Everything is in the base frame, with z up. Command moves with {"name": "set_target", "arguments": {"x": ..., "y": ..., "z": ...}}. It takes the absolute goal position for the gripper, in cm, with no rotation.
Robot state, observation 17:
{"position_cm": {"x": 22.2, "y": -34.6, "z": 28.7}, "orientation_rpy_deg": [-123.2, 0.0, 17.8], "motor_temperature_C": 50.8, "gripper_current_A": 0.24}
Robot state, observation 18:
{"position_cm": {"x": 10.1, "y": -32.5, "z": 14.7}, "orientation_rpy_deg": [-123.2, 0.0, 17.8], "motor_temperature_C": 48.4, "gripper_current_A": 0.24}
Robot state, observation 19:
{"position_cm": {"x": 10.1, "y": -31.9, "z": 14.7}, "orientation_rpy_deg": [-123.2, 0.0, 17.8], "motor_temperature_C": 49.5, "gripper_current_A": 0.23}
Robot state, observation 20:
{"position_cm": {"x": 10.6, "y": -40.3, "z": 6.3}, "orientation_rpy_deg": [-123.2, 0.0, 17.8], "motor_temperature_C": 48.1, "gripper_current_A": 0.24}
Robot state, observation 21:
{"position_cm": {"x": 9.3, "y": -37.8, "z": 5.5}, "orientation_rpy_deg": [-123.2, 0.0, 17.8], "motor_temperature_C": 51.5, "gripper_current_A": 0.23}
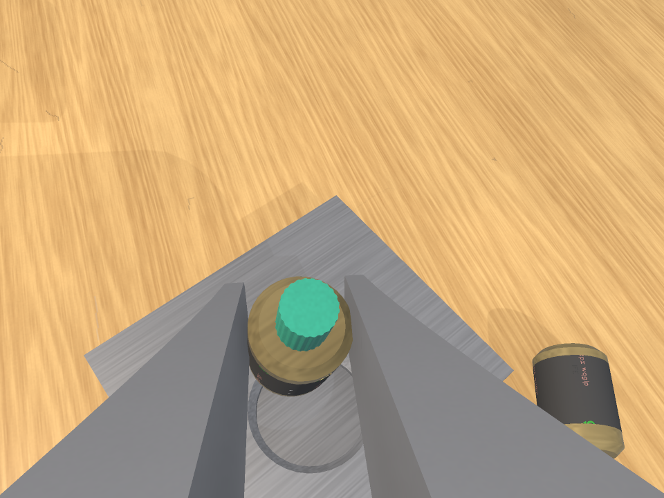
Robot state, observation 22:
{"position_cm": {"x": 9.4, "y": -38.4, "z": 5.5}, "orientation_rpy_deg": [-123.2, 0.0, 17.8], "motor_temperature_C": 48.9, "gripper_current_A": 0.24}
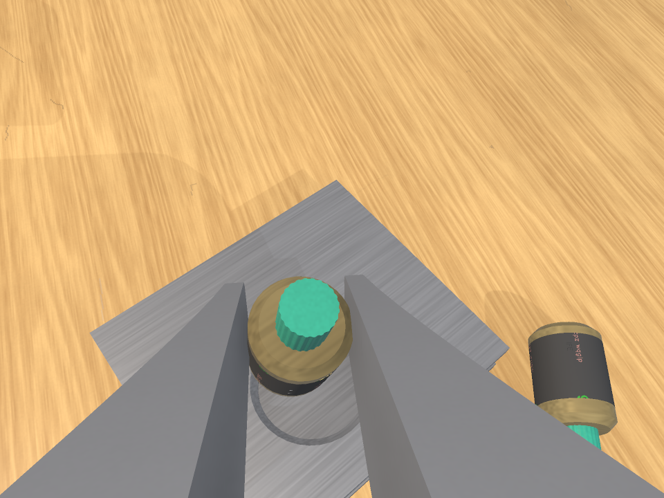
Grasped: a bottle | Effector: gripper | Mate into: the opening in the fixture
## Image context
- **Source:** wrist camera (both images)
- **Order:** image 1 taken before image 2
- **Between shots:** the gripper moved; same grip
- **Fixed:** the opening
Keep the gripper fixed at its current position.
{"name": "set_target", "arguments": {"x": 9.4, "y": -38.4, "z": 5.5}}
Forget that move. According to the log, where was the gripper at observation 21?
{"x": 9.3, "y": -37.8, "z": 5.5}
